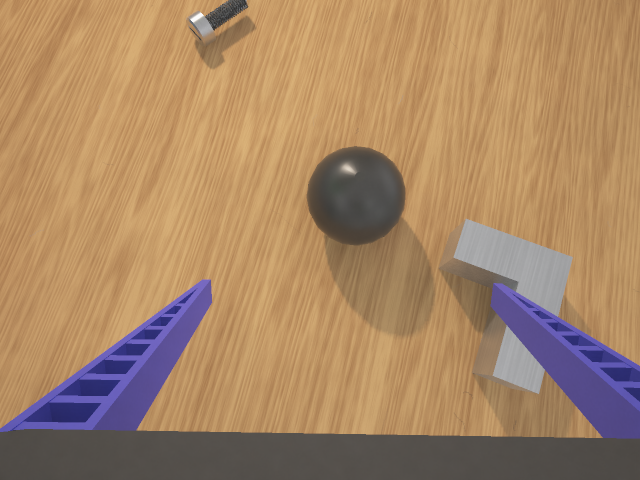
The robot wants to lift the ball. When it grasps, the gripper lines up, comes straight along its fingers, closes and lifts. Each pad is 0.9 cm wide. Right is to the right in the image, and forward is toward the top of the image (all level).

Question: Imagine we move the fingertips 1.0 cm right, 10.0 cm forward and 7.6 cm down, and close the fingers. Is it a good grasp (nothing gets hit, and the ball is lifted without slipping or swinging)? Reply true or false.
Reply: false
